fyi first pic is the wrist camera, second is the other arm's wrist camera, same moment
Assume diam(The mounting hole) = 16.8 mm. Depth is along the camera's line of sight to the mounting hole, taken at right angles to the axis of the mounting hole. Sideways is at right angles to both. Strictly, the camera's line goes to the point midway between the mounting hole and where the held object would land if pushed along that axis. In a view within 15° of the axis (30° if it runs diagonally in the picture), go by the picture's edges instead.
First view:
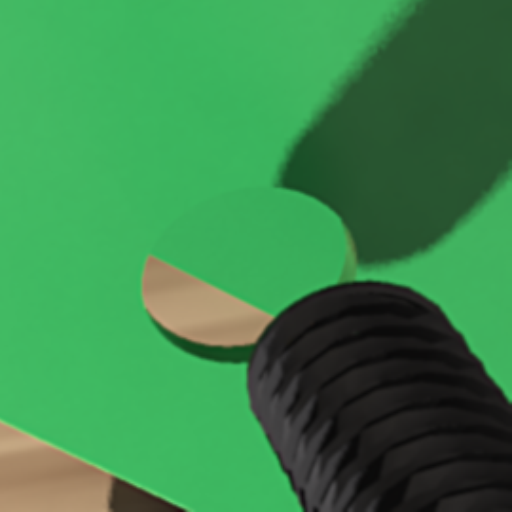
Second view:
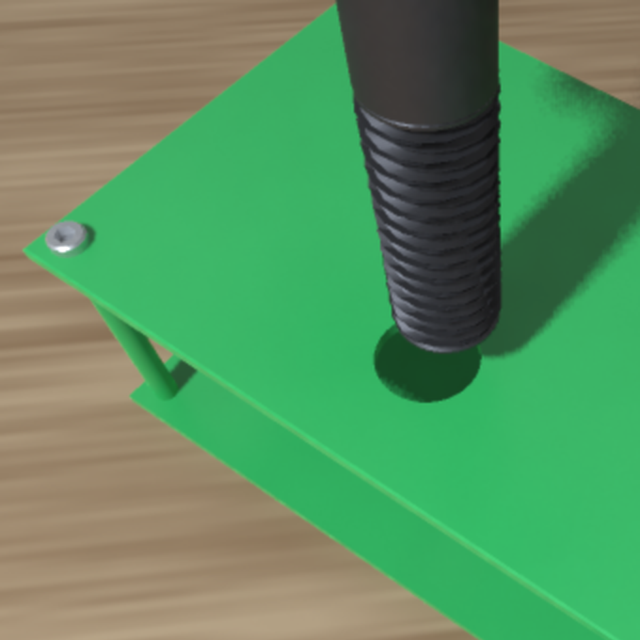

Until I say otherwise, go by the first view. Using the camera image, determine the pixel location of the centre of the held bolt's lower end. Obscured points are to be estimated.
[350, 365]
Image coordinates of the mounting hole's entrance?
[249, 277]
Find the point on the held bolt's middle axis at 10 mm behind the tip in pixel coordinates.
[407, 459]
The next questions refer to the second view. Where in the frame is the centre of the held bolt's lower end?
[447, 312]
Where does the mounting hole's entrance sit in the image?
[427, 357]
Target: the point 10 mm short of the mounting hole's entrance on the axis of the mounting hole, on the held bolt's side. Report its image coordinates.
[422, 316]
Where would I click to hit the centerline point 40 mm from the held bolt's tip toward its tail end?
[423, 52]
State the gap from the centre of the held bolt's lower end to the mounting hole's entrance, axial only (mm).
11.0 mm
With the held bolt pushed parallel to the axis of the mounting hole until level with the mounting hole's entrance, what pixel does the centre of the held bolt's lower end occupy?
[451, 357]
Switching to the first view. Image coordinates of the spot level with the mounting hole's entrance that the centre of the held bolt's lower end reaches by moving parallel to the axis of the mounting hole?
[296, 274]
